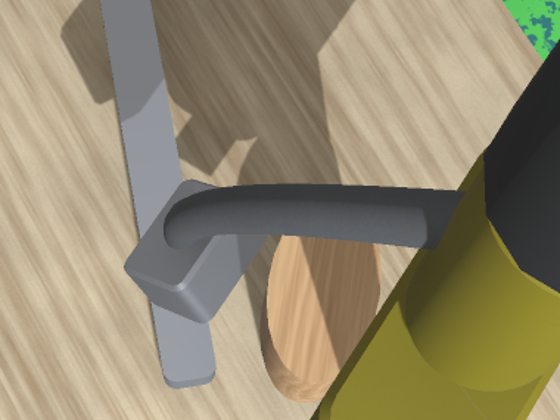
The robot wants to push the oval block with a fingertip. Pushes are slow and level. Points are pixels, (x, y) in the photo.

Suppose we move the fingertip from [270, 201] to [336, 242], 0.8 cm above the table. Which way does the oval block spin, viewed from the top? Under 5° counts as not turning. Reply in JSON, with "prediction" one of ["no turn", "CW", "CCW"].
{"prediction": "CW"}
